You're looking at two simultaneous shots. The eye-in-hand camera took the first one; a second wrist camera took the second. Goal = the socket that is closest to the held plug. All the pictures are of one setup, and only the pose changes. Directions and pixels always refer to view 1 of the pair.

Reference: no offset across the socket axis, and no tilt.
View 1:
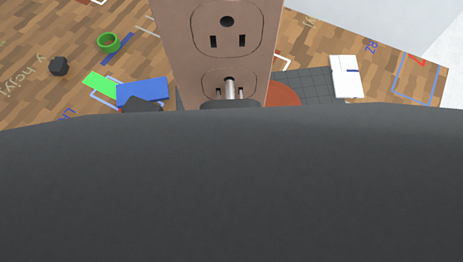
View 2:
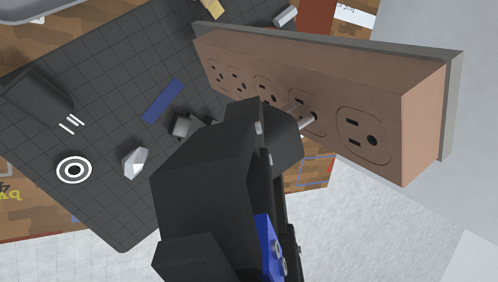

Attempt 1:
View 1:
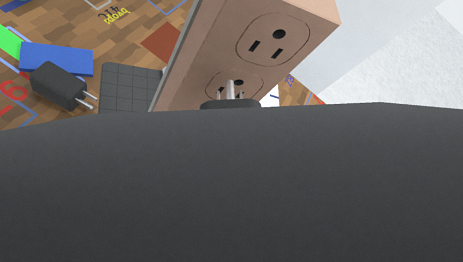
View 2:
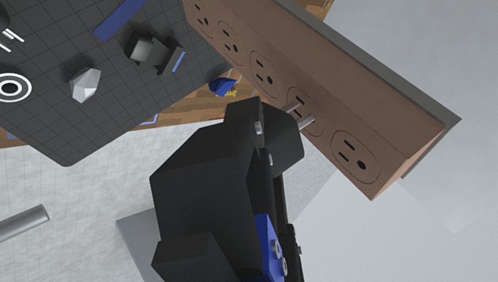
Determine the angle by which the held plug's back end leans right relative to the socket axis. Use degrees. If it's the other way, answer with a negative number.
0

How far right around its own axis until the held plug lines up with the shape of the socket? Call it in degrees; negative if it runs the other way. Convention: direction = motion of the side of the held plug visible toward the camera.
+26

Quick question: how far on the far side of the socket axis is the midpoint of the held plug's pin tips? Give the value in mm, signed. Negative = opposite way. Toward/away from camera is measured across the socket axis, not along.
-5

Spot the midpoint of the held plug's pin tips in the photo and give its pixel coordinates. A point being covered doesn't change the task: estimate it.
(229, 87)

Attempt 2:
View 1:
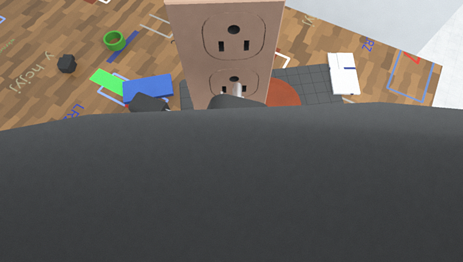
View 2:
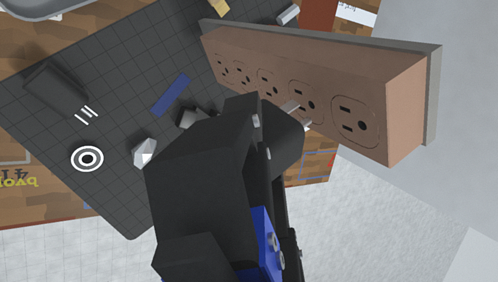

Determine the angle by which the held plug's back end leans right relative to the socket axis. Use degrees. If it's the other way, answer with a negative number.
-3

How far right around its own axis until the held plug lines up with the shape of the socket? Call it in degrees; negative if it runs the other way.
-20

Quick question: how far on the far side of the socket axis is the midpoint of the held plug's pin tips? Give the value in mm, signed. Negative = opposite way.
-10

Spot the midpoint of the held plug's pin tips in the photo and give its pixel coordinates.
(233, 91)

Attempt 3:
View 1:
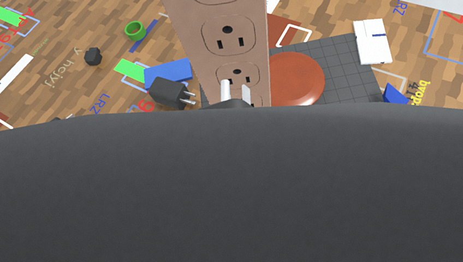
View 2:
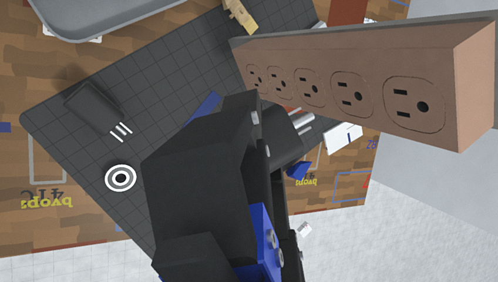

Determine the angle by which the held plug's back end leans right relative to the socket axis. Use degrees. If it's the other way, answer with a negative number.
-1

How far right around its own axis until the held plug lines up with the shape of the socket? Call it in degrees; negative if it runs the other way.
+23

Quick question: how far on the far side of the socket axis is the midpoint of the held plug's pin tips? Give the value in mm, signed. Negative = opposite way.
+4

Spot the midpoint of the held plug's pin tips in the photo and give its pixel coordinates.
(231, 85)

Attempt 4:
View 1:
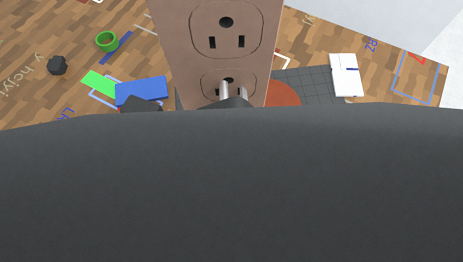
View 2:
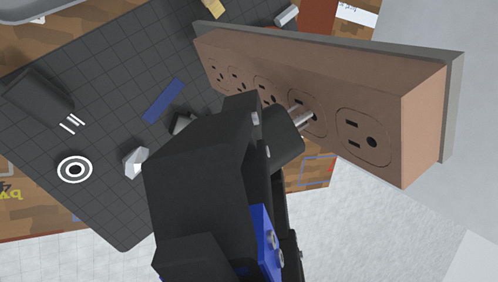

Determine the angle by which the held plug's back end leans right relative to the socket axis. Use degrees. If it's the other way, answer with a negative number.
0

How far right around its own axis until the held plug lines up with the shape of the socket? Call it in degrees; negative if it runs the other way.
+29

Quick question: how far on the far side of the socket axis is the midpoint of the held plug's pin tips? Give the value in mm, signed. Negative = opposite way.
0

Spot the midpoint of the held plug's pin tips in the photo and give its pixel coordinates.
(228, 87)
